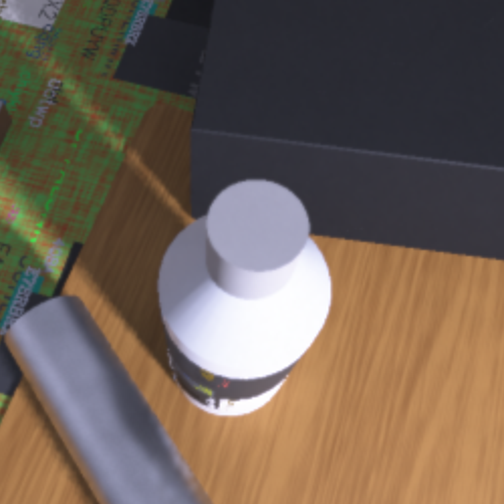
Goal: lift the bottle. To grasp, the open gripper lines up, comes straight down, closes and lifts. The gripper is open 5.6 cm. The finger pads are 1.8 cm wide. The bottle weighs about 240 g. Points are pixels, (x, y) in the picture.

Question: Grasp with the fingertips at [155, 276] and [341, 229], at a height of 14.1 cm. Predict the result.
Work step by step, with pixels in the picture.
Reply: Way in: clear.
The fingers overlap it by 1.0 cm from their tips.
Width at the pads: 2.7 cm
Once gripped, the pads press on it head-on.
Weight: about 240 g
Center of mass: [236, 321], 0.3 cm horizontally from the middle of where it's gripped
The pads can hold that.
Answer: It's held firmly, and lifts cleanly.
